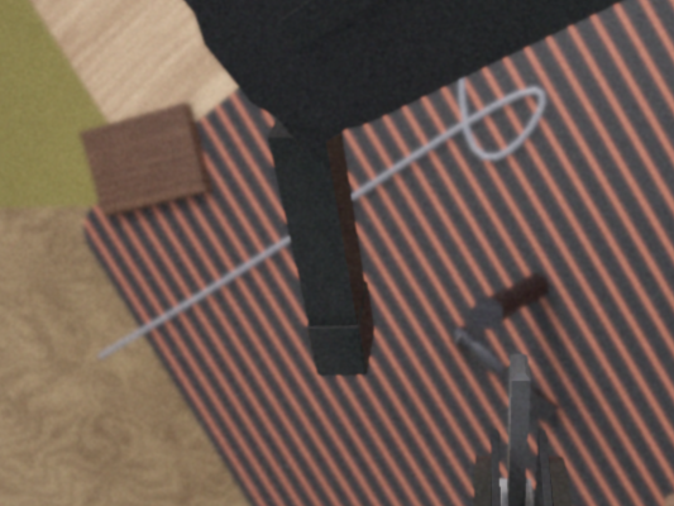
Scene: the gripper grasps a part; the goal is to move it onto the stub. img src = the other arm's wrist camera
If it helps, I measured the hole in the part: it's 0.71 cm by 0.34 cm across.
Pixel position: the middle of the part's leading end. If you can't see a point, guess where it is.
(347, 352)
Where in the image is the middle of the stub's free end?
(520, 363)
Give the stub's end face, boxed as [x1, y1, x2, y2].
[514, 353, 525, 373]
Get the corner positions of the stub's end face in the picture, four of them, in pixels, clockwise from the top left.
(514, 353), (523, 353), (525, 373), (516, 373)
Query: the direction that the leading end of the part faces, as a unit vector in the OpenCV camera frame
[0.02, 0.74, 0.67]
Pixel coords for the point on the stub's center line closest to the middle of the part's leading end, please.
(520, 345)
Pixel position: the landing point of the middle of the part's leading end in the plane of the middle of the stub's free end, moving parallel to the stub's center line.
(349, 370)
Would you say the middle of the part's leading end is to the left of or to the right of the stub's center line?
Left
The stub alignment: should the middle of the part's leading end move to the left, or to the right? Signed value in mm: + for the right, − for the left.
26
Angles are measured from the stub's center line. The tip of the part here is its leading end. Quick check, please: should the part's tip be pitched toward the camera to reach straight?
Yes
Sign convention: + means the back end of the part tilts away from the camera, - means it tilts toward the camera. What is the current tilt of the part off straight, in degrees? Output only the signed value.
-4
